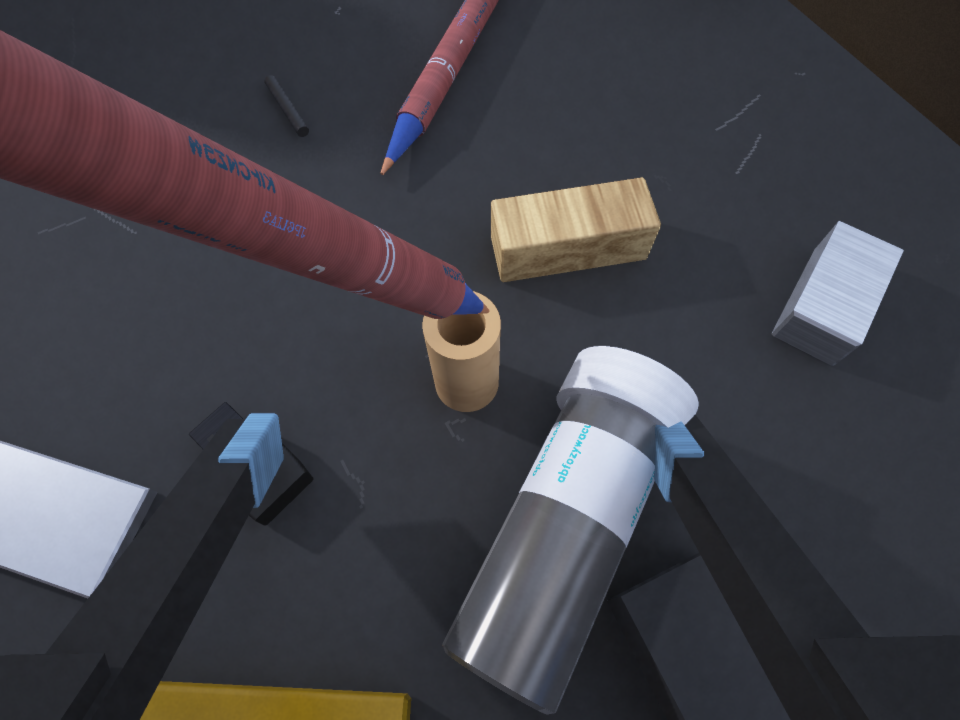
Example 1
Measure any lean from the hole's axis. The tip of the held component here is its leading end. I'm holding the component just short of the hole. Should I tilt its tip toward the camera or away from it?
Toward the camera.

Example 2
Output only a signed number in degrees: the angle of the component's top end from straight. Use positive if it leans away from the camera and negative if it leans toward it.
-17

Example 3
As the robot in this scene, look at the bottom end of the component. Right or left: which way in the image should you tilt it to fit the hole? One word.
left

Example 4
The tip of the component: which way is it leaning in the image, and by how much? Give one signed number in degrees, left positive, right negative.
-24°

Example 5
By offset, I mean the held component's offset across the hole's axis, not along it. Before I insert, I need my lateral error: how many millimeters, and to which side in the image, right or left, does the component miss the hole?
5.8 mm, right

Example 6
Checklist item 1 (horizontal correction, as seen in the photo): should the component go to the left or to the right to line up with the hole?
Left

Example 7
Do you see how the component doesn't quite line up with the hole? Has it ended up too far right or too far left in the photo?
It's ended up too far right.
